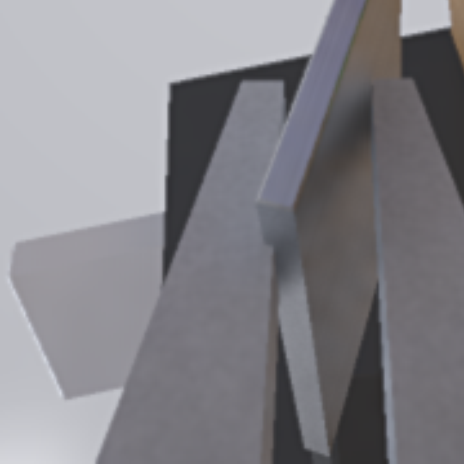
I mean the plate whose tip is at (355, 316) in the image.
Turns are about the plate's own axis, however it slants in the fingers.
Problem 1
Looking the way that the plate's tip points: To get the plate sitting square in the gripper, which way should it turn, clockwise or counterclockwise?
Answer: counterclockwise
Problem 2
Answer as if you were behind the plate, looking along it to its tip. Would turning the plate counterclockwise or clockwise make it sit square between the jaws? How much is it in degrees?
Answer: 18° counterclockwise
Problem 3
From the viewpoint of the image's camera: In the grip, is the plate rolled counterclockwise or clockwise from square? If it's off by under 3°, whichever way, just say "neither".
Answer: clockwise
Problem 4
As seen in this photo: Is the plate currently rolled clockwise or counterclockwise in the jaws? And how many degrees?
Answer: 18° clockwise
